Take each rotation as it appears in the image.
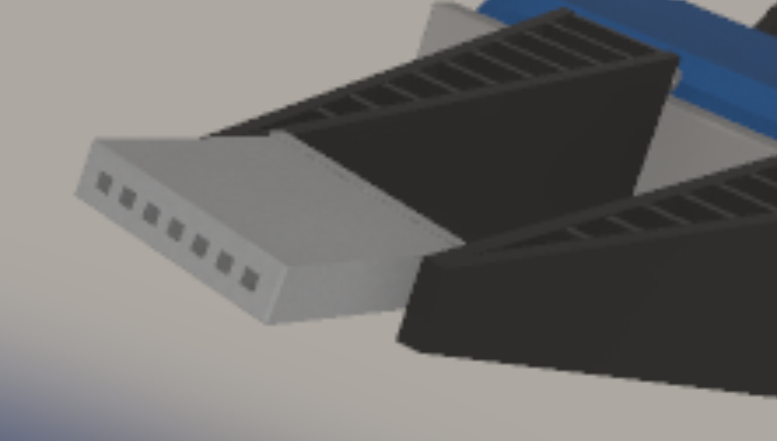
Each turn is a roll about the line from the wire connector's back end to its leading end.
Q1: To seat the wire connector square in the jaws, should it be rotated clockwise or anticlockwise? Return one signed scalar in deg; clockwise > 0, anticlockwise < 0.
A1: -4.2
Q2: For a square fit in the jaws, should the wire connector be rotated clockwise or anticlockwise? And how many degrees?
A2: 4.2 degrees anticlockwise
